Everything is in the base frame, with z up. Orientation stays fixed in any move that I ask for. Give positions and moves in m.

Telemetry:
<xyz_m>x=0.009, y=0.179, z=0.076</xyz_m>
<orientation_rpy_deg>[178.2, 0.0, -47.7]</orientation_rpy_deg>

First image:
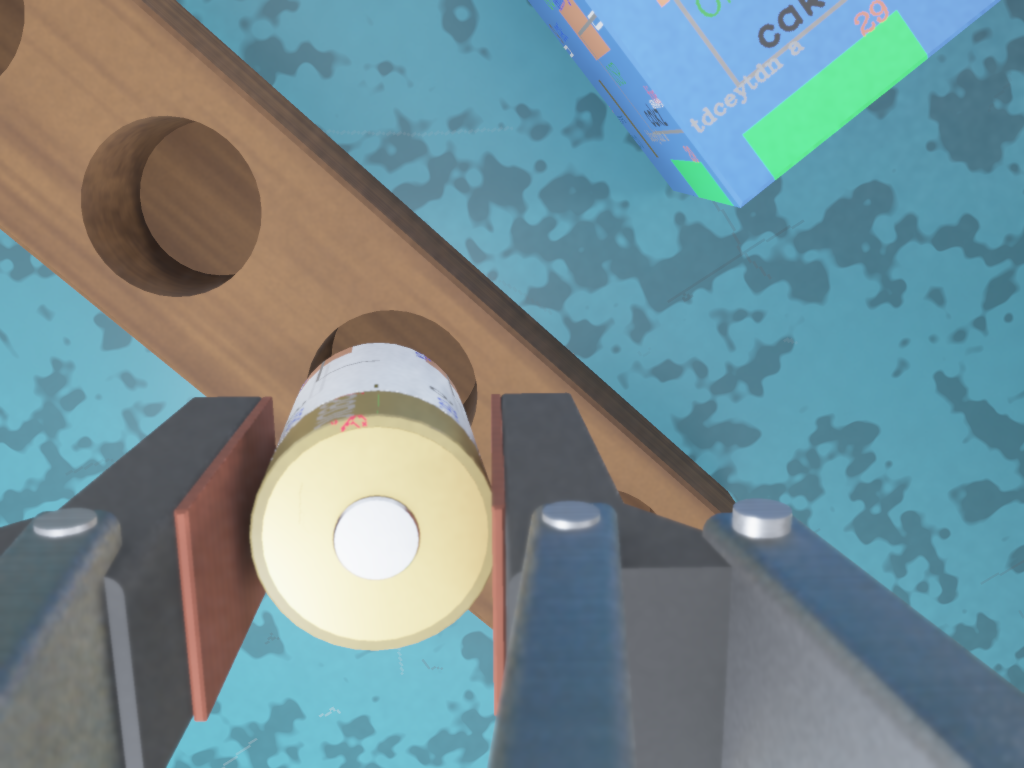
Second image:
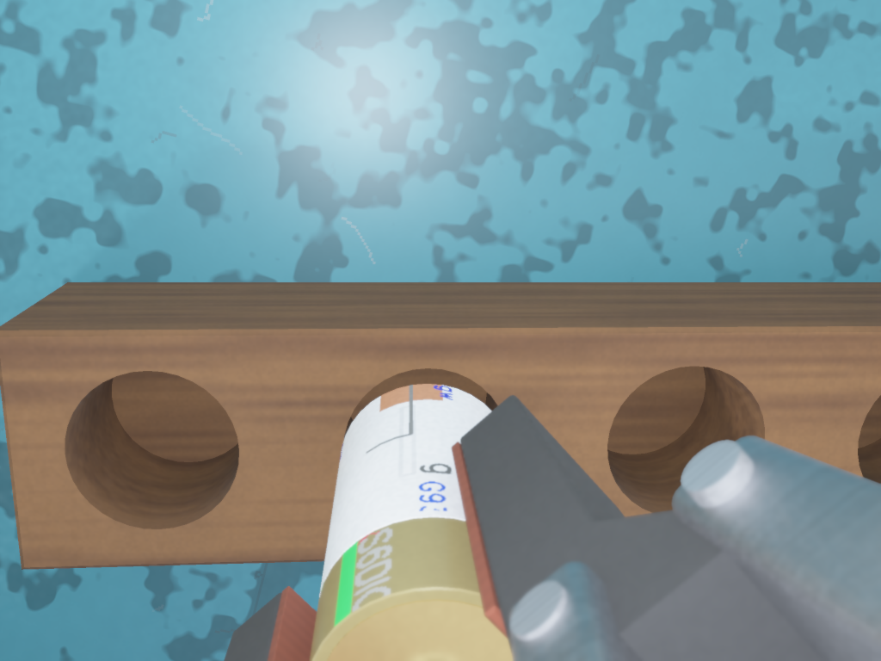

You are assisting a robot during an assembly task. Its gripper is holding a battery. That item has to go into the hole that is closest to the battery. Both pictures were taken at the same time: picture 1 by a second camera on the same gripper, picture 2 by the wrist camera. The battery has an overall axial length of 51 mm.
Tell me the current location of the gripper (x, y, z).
x=0.009, y=0.179, z=0.076
